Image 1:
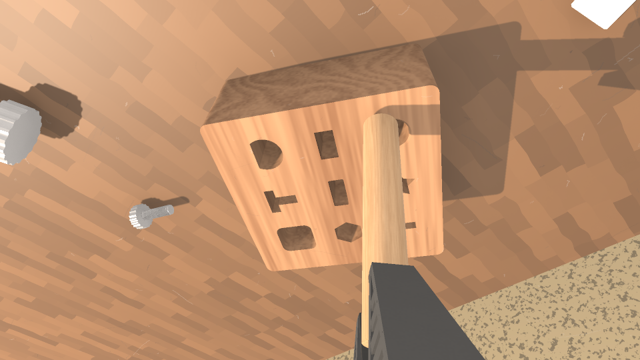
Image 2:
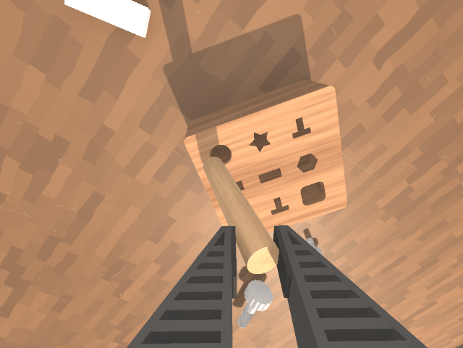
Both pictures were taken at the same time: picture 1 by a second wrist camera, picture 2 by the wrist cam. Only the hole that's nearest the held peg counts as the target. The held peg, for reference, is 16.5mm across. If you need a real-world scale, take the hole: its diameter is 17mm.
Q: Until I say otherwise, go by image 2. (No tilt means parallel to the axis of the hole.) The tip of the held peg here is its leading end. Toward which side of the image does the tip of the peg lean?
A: Left
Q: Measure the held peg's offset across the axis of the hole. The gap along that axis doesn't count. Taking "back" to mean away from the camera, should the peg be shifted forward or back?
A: forward
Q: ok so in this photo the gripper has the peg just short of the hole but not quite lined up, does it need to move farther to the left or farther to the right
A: farther to the right
